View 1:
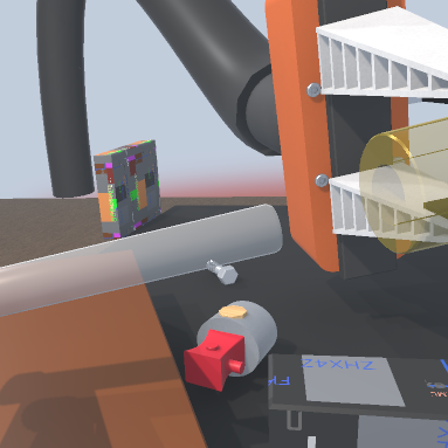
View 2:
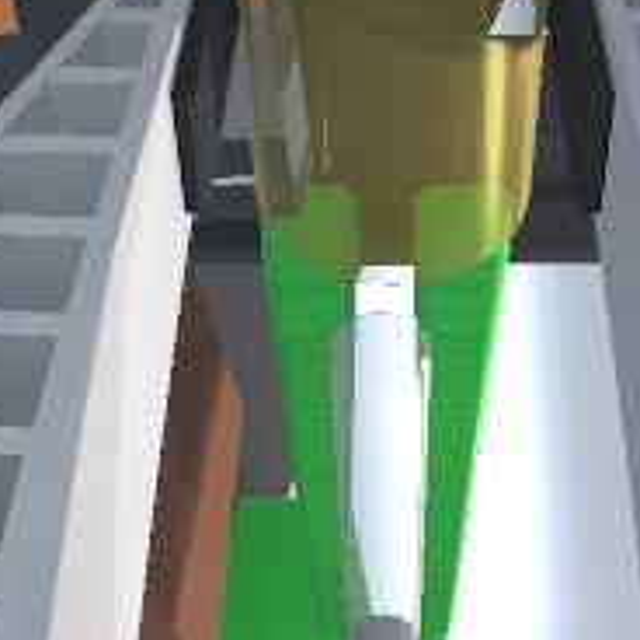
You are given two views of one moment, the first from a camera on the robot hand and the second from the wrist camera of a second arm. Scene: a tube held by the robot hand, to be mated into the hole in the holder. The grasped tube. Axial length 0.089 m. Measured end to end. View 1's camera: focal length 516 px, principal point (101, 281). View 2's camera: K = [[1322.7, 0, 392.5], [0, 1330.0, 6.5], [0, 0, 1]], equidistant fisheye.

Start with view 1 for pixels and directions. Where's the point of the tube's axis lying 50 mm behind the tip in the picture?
(65, 276)
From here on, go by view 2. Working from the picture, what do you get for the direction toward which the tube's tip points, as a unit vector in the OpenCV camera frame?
[0.00, -0.80, -0.61]
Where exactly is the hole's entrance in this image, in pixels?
(393, 184)
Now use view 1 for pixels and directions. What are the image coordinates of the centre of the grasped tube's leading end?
(274, 227)
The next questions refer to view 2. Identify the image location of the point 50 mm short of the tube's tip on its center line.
(382, 557)
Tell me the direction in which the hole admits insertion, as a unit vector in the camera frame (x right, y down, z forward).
[0.00, -0.80, -0.61]
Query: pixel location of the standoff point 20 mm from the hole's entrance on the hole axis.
(393, 311)
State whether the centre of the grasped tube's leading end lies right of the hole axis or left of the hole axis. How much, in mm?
Left, 1.5 mm
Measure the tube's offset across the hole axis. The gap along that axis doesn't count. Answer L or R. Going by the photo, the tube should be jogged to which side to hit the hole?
R
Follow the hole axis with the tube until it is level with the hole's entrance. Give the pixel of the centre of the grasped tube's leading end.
(378, 187)
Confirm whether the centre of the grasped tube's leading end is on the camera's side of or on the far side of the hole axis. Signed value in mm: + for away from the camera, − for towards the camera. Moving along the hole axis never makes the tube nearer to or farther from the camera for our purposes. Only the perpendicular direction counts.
-0.4
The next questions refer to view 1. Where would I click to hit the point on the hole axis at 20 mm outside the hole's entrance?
(299, 215)
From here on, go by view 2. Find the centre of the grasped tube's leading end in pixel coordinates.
(380, 345)
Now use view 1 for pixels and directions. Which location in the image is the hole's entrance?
(387, 195)
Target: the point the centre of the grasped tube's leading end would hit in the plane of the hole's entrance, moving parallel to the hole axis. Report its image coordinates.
(386, 200)
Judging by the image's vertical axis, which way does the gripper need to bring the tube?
Up
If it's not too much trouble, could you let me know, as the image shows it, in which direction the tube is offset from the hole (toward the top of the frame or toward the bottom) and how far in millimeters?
Toward the bottom of the frame, 1.3 mm
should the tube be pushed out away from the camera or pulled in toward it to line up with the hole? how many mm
pulled in toward the camera, 0.9 mm
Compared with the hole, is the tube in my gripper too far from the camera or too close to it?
It's too far from the camera.
